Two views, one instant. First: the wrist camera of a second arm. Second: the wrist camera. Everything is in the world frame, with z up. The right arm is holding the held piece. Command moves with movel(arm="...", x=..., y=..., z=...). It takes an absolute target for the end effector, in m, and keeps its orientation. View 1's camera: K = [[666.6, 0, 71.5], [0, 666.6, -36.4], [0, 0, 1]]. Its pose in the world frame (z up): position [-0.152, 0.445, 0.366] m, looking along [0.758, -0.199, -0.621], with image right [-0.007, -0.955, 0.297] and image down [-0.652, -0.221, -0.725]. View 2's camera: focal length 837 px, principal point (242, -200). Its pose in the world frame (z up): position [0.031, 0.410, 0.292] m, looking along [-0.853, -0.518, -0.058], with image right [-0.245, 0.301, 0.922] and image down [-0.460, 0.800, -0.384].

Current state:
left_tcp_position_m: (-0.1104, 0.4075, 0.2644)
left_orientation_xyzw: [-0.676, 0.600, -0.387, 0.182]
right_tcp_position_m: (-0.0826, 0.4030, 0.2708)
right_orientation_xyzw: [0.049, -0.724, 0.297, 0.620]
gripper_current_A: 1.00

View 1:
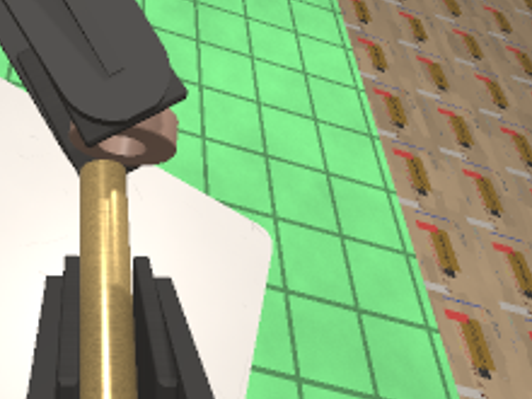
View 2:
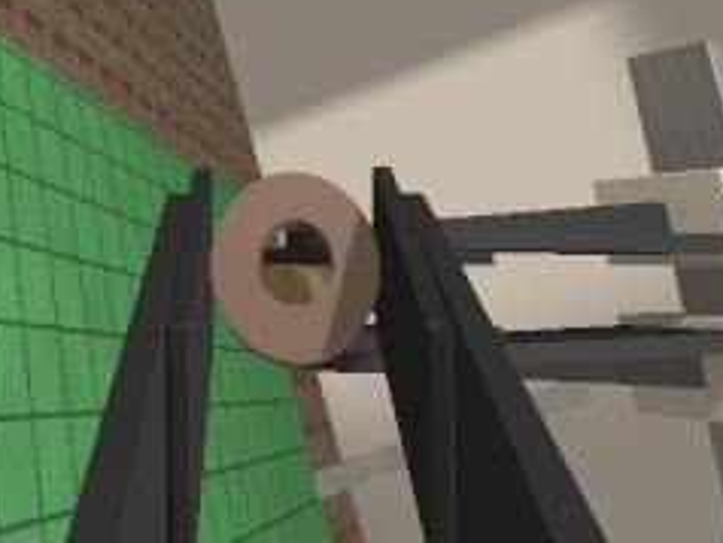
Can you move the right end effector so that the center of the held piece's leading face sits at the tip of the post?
movel(arm="right", x=-0.0860, y=0.4054, z=0.2671)
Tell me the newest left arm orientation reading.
[-0.676, 0.600, -0.387, 0.182]
